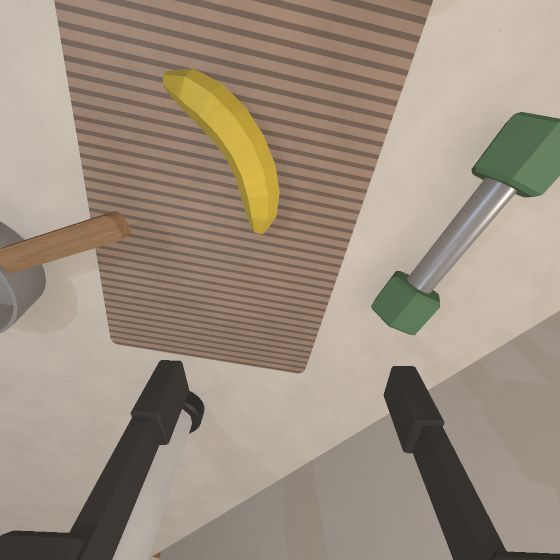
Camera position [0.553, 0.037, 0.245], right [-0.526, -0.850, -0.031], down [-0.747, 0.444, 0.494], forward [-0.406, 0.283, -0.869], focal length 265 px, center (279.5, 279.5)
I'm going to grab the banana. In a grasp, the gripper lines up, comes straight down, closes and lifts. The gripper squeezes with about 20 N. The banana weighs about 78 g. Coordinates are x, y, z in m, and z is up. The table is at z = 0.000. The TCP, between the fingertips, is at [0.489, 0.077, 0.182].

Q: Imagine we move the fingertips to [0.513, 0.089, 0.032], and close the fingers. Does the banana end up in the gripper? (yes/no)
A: no

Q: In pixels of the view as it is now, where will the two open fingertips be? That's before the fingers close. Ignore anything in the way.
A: [217, 214] and [302, 214]
